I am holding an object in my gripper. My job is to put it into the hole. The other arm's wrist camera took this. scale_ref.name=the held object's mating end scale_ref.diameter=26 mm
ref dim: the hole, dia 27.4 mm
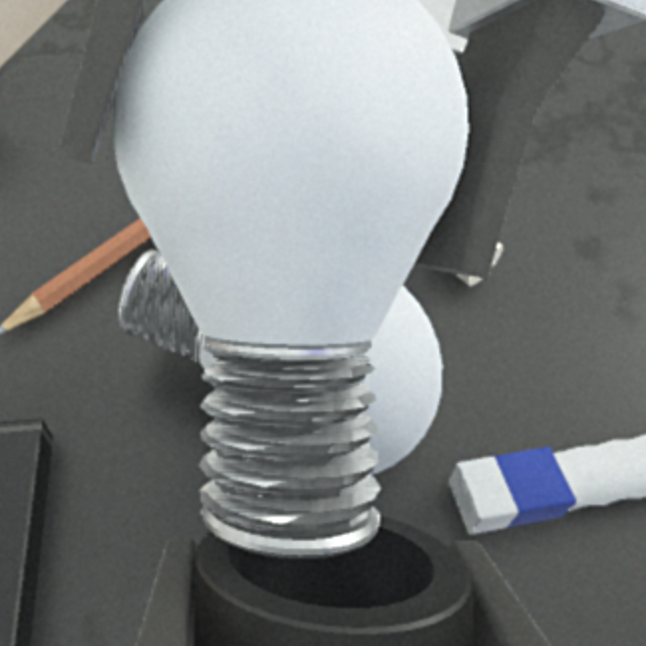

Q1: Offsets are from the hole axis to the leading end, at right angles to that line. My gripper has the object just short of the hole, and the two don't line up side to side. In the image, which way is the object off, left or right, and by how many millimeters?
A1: Left, 5 mm
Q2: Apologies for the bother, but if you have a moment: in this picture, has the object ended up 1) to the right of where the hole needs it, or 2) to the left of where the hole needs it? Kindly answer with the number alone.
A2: 2
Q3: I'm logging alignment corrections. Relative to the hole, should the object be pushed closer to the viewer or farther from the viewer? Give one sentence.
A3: It should be pushed closer to the viewer.
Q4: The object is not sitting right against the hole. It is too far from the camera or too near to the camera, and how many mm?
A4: Too far from the camera, by 4 mm.
